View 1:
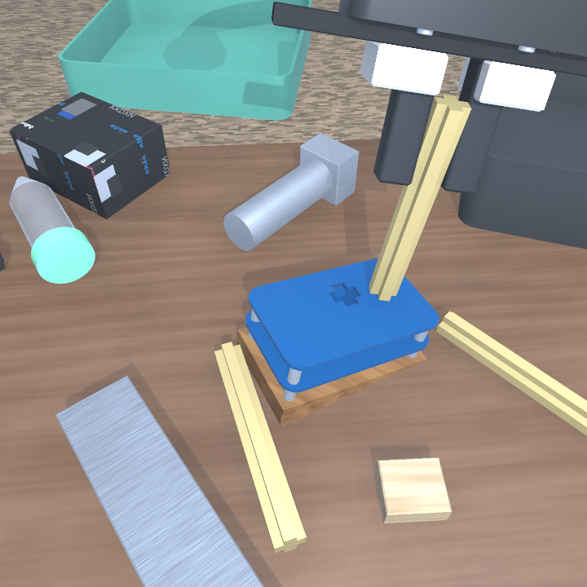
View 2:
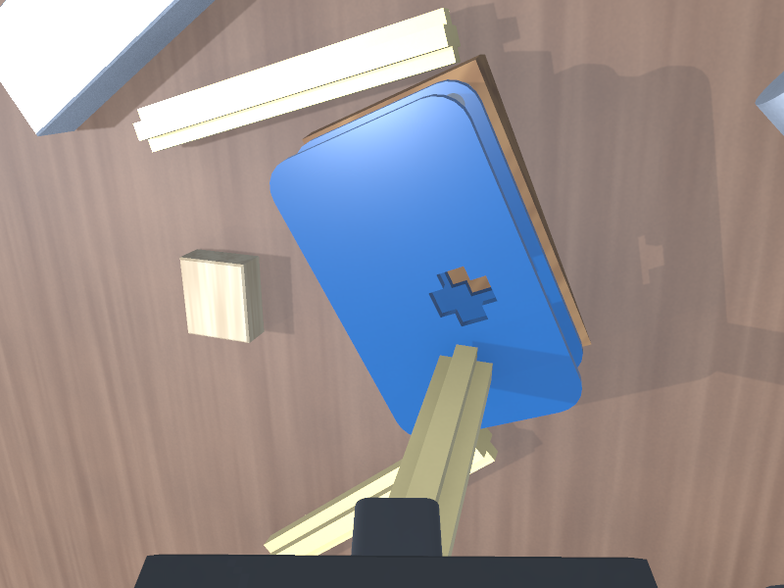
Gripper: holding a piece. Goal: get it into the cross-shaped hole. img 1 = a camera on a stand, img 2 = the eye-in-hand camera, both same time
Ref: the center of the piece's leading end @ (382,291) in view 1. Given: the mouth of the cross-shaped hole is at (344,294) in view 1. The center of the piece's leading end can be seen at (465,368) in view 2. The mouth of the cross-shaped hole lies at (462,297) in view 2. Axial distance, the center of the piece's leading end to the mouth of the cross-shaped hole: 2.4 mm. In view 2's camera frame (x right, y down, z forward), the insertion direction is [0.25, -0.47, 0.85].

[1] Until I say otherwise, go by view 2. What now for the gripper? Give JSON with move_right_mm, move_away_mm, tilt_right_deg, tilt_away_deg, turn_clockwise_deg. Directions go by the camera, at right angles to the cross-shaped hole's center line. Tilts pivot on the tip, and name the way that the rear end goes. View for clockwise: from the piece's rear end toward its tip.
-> {"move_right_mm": -5.3, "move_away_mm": -16.3, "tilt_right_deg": 0, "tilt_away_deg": 0, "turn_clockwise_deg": -27}
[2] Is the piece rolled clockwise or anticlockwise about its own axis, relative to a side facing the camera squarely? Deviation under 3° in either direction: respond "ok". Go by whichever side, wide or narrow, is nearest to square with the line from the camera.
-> anticlockwise
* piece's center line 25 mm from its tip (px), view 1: (398,249)
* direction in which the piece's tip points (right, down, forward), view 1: [-0.16, 0.72, 0.68]
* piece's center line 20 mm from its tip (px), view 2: (449,424)
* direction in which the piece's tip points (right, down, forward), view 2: [0.26, -0.47, 0.85]
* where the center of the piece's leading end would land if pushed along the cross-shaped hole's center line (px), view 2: (467,362)
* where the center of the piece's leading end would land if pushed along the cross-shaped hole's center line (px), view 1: (380,294)
